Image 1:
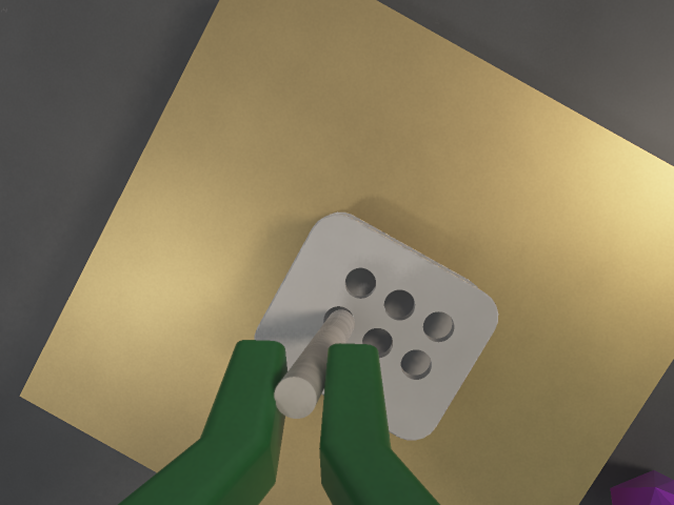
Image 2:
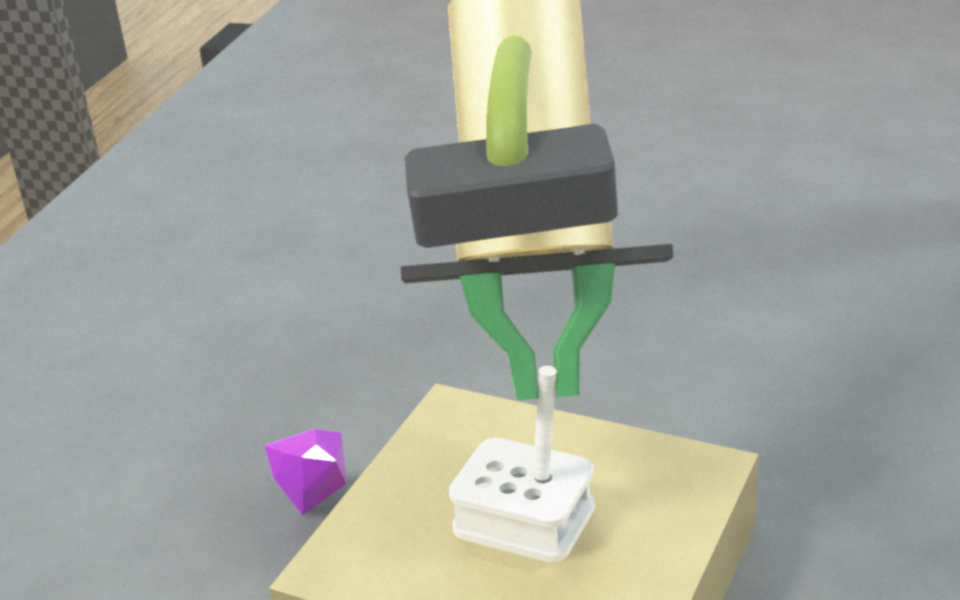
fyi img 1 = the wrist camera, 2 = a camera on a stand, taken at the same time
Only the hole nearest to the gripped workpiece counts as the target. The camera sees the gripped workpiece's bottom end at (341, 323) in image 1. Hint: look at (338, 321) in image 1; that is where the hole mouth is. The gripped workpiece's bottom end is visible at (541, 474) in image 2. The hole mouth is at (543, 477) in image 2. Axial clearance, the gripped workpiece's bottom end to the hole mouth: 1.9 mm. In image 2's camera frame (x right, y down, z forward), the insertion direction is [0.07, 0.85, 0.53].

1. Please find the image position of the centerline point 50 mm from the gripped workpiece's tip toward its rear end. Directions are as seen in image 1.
(298, 393)
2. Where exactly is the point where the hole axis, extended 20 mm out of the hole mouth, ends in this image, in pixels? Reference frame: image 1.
(334, 341)
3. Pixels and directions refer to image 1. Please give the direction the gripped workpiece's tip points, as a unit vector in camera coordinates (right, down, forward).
[0.15, -0.10, 0.98]
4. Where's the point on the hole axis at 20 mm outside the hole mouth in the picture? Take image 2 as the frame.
(541, 439)
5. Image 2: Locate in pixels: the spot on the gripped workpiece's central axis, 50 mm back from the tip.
(547, 375)
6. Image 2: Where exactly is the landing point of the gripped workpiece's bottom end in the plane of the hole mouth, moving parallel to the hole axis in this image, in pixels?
(541, 478)
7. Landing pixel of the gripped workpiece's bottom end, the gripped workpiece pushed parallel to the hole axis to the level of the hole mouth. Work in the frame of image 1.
(341, 321)
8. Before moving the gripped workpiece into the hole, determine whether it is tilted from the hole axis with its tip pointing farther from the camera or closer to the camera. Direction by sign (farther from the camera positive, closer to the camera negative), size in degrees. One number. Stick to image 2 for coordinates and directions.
-1
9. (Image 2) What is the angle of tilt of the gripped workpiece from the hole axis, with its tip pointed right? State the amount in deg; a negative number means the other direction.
-5
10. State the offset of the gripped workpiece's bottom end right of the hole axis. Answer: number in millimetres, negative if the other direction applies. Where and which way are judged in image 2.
-1
